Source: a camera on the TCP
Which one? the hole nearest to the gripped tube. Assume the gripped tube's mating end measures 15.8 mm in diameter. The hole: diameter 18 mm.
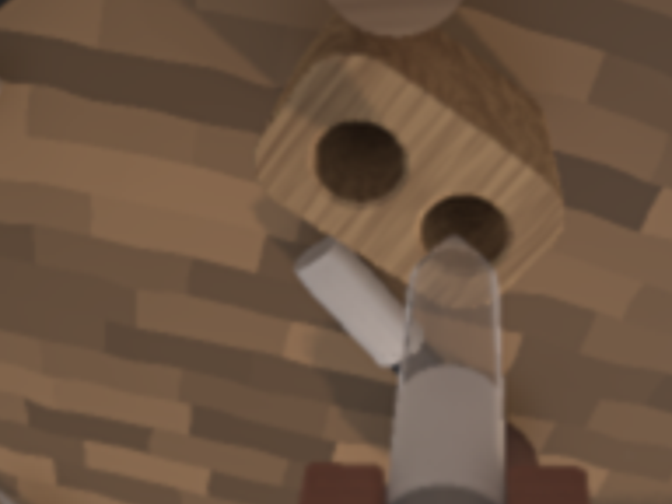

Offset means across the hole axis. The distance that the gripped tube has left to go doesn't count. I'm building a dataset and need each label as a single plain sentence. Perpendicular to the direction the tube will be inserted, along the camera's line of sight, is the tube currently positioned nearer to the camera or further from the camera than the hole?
It is positioned nearer to the camera.
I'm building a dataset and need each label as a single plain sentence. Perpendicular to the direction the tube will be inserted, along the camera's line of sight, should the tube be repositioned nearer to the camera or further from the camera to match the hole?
It should be repositioned further from the camera.
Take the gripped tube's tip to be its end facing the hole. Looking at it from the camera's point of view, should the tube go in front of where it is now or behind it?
behind
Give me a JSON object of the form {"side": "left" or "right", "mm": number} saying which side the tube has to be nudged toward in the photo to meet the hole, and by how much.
{"side": "right", "mm": 1.7}
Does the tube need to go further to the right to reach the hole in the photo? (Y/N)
Y
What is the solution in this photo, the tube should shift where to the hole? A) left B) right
B
